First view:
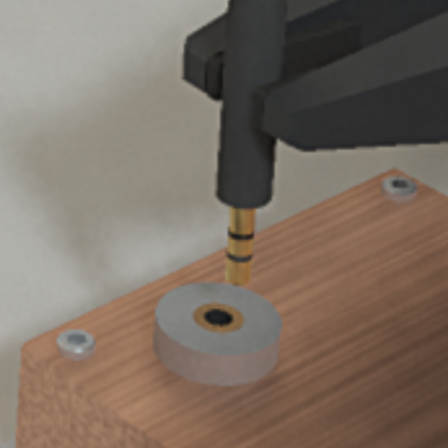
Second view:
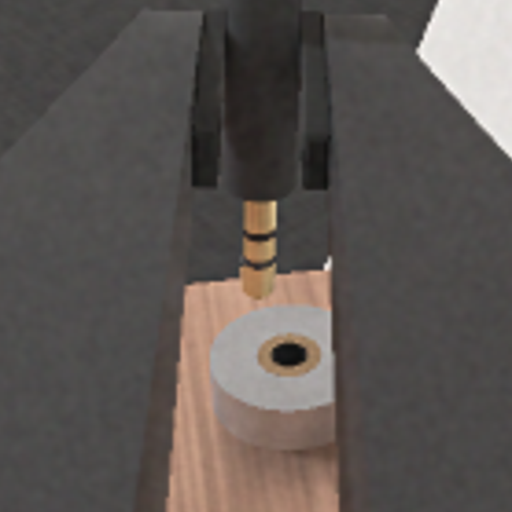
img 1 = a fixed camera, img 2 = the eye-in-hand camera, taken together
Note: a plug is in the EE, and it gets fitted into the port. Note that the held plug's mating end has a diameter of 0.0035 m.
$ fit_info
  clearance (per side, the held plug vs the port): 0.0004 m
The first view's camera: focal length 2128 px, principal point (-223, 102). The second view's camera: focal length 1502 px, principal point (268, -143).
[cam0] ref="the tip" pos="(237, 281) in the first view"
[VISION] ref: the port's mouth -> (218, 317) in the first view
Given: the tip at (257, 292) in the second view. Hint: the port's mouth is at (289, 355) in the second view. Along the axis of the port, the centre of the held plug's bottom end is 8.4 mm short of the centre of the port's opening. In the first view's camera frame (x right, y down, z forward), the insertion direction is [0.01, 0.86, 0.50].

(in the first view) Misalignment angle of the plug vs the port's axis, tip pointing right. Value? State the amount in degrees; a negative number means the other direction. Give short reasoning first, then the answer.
Tip at (237, 281)
30 mm back along its center line: (251, 92)
If it were straight, that would be at (261, 96)
The difference has a component of 10.3 px left
At about 7.72 px/mm, that's 10.3 / 7.72 = 1.3 mm
Its top leans asin(1.3 / 30) = 2° that way, so its tip points right
Answer: +2
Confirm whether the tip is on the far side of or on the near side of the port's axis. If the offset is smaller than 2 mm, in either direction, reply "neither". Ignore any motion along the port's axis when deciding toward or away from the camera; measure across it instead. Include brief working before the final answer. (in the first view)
The first view: tip at (237, 281), port at (218, 317)
The second view: tip at (257, 292), port at (289, 355)
Let g be the gap along the axis, d the offset away from the first view's camera, and s the offset to the right in the first view
s ≈ 2.0 mm
In the first view it looks 5.4 mm out along the axis: 0.82 g + 0.58 d = 5.4
In the second view it looks 6.6 mm out along the axis: 0.77 g - 0.43 d - 0.46 s = 6.6
Solving: g = 8.4 mm, d = -2.5 mm
Answer: Near side
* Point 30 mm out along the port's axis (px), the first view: (240, 139)
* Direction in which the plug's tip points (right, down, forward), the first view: [0.04, 0.88, 0.47]
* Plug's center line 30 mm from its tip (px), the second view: (262, 48)
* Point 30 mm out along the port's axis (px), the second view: (281, 121)
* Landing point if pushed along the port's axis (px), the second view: (260, 354)
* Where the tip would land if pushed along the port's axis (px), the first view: (231, 329)
